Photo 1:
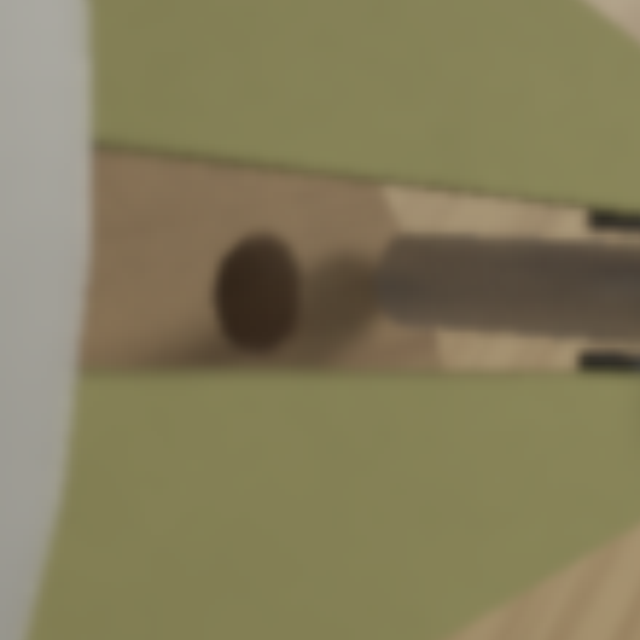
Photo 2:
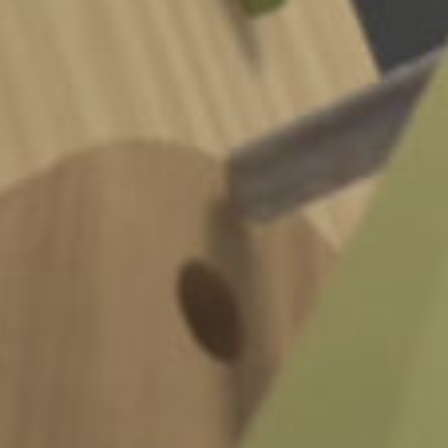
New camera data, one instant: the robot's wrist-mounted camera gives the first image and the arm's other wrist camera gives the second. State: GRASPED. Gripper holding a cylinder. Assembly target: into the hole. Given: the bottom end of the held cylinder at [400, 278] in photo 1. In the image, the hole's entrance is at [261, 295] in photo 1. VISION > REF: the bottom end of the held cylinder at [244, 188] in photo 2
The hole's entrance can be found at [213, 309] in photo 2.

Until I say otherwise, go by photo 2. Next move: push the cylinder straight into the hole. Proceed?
Not yet. Move the cylinder 9.8 mm down in the image and 12.9 mm closer to the camera. Then push it straight in.
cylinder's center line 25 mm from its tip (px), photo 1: [619, 292]
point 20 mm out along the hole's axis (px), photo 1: [437, 297]
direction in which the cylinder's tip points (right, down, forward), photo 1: [-0.85, -0.06, 0.53]
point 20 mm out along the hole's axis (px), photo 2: [383, 227]
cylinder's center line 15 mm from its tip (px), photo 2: [363, 133]
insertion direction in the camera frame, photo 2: [-0.86, 0.44, 0.26]
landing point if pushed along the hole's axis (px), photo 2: [228, 196]
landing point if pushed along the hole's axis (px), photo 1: [383, 278]

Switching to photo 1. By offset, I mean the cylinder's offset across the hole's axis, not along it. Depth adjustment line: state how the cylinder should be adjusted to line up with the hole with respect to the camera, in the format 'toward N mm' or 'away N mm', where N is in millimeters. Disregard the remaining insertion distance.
toward 16.1 mm
